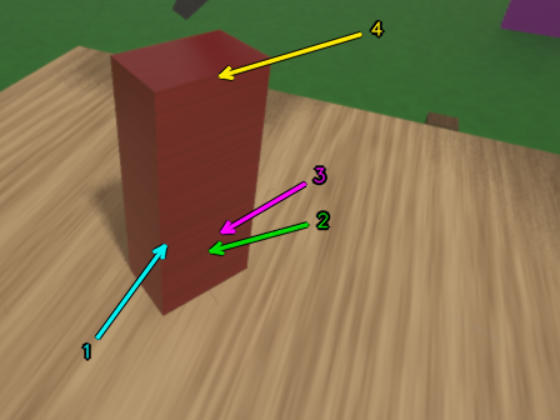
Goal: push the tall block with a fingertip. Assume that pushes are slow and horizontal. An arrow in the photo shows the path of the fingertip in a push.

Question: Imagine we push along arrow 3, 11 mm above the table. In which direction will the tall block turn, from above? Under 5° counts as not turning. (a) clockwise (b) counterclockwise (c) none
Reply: c
